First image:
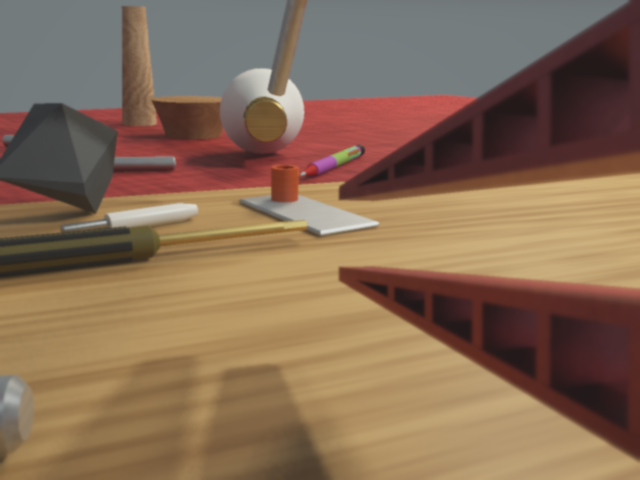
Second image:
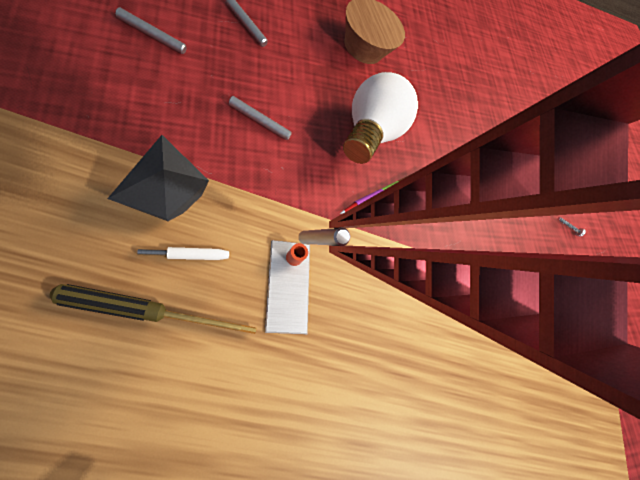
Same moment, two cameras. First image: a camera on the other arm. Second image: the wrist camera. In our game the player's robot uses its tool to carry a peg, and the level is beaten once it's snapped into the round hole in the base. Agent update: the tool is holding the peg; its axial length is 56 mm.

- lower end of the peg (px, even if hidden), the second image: [304, 237]
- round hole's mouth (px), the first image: [285, 167]
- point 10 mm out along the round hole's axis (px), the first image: [285, 145]
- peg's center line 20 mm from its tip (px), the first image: [285, 49]
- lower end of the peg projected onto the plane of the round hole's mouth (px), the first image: [275, 168]
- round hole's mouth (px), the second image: [299, 251]

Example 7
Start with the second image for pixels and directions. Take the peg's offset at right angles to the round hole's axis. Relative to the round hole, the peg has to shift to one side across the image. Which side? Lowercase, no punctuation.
right
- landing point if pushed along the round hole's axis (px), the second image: [290, 252]
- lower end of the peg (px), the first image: [275, 93]
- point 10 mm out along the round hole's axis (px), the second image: [303, 247]
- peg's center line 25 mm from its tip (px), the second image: [318, 237]

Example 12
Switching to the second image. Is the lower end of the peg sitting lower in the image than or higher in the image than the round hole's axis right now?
lower

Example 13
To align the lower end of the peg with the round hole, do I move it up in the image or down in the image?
up

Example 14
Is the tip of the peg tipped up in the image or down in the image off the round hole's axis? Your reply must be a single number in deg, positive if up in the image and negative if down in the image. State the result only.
18

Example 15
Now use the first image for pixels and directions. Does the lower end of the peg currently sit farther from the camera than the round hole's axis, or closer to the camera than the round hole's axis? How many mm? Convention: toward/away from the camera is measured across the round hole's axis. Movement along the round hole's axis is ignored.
4.6 mm closer

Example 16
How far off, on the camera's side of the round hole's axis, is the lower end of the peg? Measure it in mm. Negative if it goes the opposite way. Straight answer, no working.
4.6
